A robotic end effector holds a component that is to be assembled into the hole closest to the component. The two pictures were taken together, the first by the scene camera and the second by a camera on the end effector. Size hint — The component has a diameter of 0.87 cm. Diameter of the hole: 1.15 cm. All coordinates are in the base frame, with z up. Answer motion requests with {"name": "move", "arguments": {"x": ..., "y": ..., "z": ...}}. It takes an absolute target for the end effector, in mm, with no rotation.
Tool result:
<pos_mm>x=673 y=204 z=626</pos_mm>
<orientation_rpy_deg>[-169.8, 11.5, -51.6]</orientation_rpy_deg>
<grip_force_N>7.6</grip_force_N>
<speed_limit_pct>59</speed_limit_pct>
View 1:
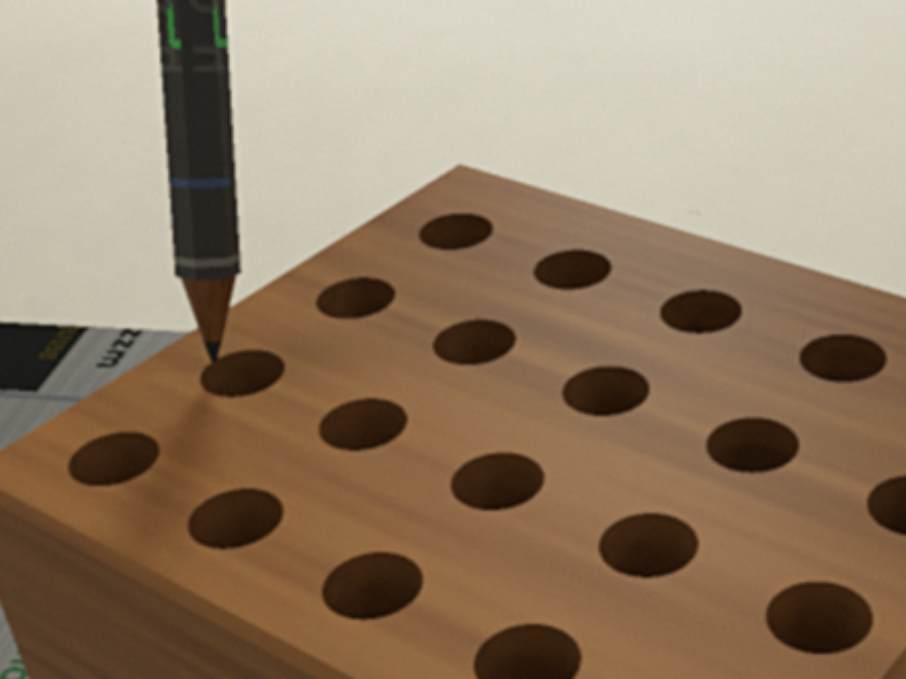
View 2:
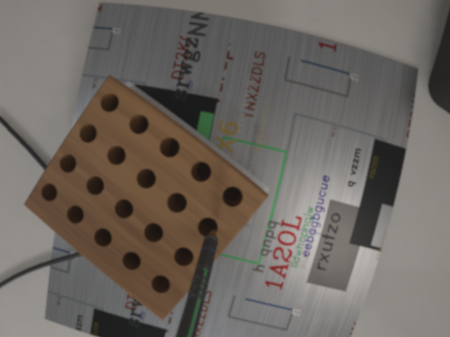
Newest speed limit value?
59%
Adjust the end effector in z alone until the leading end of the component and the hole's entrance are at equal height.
{"name": "move", "arguments": {"x": 673, "y": 204, "z": 624}}
